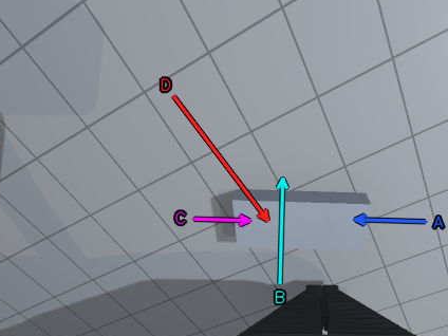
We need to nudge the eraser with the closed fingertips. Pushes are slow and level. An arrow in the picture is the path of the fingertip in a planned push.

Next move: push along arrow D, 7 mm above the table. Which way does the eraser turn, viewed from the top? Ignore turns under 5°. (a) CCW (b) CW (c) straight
a
